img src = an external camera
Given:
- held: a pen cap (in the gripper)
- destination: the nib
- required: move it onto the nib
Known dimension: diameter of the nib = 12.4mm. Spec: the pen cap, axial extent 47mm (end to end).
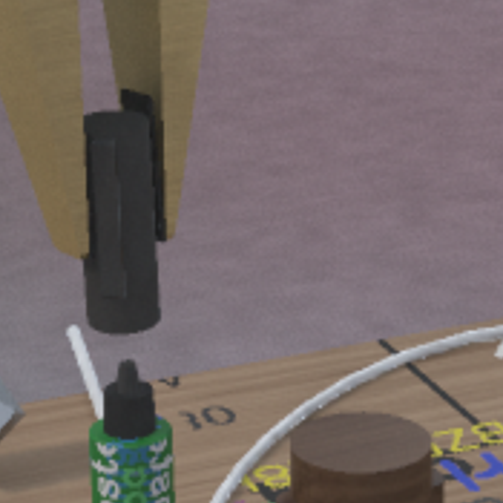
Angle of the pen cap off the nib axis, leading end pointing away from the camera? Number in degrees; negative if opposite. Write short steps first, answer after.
If it were straight, the pen cap would be seen about 68° from end-on
It's seen about 67° from end-on
Its tail end leans 68 - 67 = 1° closer to the camera, so its leading end points farther from the camera
Answer: 1
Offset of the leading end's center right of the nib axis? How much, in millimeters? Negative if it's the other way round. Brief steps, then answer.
Leading end at (124, 320), nib at (127, 363)
Gap along the axis ≈ 10.2 mm
Pushed straight on, it lands at (126, 362)
Its miss has a component of 1.3 px left
Scale that way ≈ 4.43 px/mm
Offset = 1.3 / 4.43 = 0.3 mm
Answer: -0.3
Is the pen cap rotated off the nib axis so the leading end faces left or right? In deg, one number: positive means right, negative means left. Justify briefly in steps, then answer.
Leading end at (124, 320)
30 mm back along its center line: (115, 195)
If it were straight, that would be at (118, 194)
The difference has a component of 2.7 px left
At about 4.56 px/mm, that's 2.7 / 4.56 = 0.6 mm
Its tail end leans asin(0.6 / 30) = 1° that way, so its leading end points right
Answer: 1
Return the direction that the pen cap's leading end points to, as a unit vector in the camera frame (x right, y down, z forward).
[0.03, 0.92, 0.40]
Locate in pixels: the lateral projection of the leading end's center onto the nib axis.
(125, 321)
